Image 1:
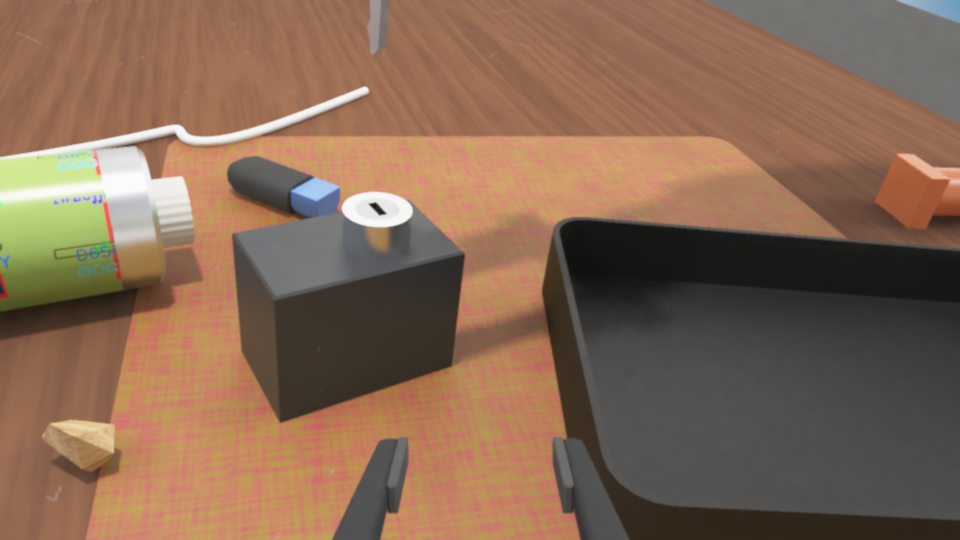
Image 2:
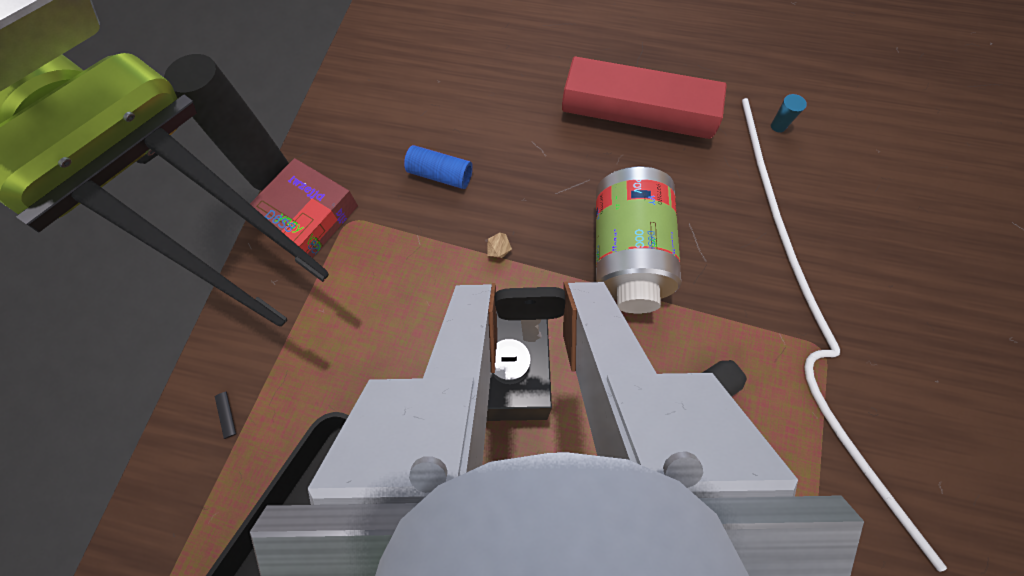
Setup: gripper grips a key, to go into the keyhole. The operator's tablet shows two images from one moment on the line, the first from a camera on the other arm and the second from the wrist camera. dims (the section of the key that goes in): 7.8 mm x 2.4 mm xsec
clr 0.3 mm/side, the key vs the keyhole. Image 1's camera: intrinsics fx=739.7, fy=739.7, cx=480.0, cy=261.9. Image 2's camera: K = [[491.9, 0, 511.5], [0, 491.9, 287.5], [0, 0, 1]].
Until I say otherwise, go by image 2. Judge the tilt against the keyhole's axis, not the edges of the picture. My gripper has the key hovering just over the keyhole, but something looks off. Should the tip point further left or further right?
Further left.
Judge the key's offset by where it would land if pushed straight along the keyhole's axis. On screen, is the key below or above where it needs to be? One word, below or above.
below
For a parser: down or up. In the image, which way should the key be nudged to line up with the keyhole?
up
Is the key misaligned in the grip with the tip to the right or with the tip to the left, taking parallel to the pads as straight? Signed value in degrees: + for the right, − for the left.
2.2
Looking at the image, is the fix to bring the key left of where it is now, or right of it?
The fix is to bring it left.
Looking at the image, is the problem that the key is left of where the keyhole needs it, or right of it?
It's right of it.
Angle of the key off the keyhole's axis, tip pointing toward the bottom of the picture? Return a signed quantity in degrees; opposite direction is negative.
-0.4
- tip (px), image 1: (375, 53)
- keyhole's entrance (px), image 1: (377, 208)
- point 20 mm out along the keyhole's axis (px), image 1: (380, 149)
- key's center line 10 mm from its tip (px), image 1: (377, 18)
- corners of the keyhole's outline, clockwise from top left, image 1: (367, 203), (376, 202), (387, 214), (379, 216)
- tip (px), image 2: (532, 339)
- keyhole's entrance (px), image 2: (509, 359)
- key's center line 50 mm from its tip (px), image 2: (529, 298)
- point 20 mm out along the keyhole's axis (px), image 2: (508, 348)
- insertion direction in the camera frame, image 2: [0.02, 0.38, 0.93]
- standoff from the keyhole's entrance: 44.8 mm
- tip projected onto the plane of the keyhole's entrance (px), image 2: (530, 364)
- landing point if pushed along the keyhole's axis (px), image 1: (370, 191)
